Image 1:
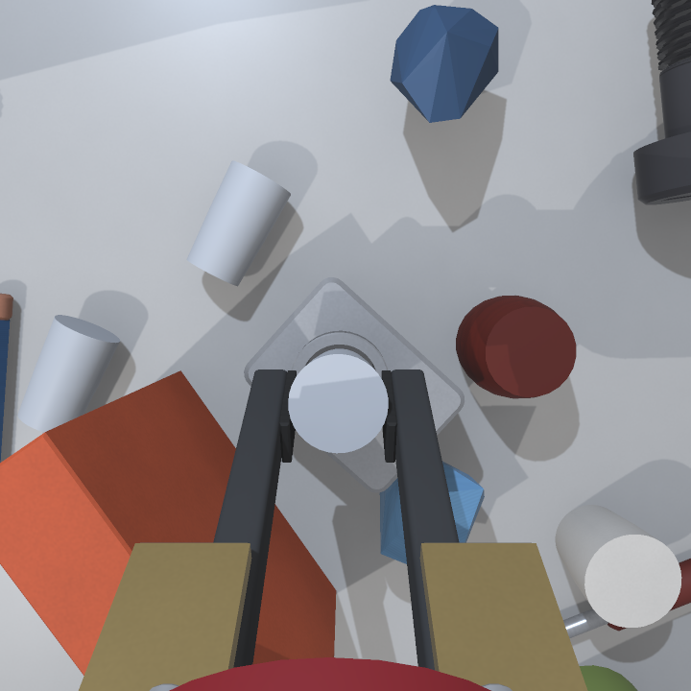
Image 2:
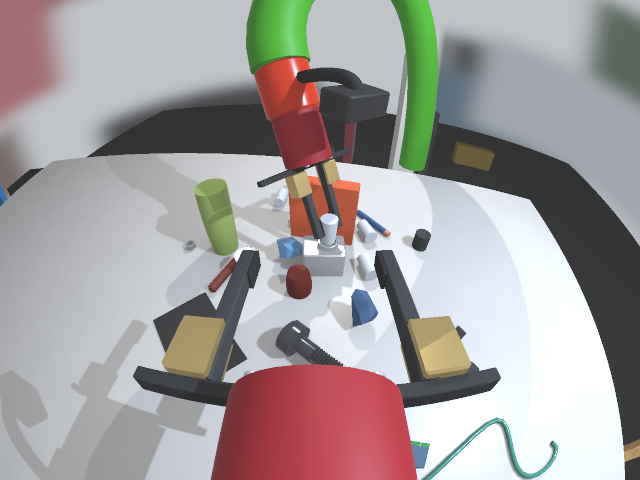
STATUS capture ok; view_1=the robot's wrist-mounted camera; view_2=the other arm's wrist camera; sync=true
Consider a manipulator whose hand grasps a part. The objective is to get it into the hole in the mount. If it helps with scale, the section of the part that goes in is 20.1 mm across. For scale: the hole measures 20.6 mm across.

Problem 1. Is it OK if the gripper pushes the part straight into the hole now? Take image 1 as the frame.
Yes. It's lined up and straight, so guide it straight in.
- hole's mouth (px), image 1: (339, 382)
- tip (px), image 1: (339, 382)
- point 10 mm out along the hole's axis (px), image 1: (339, 388)
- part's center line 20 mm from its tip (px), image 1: (338, 393)
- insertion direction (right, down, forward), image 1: [0.00, -0.08, 1.00]
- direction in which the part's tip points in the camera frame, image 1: [0.00, -0.07, 1.00]
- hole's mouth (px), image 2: (328, 240)
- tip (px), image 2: (327, 239)
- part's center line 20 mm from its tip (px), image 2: (328, 228)
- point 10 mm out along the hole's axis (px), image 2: (328, 234)
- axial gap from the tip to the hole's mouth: 0.2 mm
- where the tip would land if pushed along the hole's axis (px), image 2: (327, 240)
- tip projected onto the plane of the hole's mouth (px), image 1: (339, 382)
